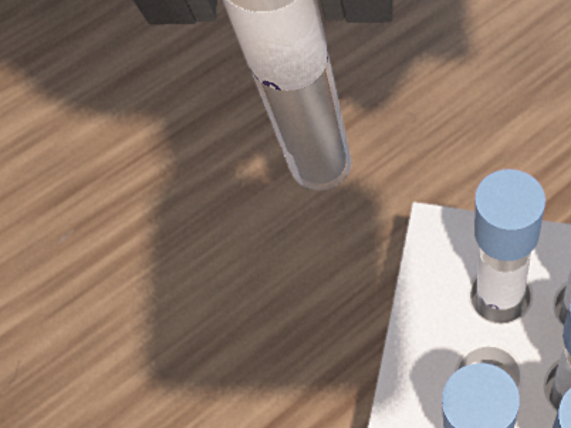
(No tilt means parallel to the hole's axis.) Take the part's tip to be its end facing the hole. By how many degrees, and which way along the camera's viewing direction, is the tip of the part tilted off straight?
10° away from the camera
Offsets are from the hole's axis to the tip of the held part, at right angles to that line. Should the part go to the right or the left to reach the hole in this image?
The right
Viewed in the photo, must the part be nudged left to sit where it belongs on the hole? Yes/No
No
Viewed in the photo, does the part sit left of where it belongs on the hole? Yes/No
Yes
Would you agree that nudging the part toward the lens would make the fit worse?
No
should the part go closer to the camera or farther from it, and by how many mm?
closer to the camera, 22.0 mm
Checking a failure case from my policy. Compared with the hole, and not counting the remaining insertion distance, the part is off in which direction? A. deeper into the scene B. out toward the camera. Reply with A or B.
A
